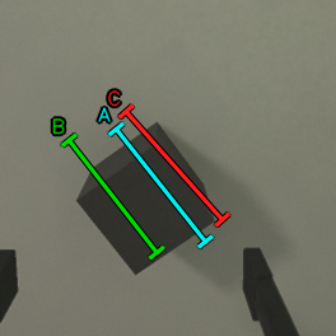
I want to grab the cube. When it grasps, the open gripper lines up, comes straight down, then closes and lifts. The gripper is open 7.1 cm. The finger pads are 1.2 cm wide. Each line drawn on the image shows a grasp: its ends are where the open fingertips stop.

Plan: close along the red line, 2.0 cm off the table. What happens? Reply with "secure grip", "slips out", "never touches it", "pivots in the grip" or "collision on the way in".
secure grip
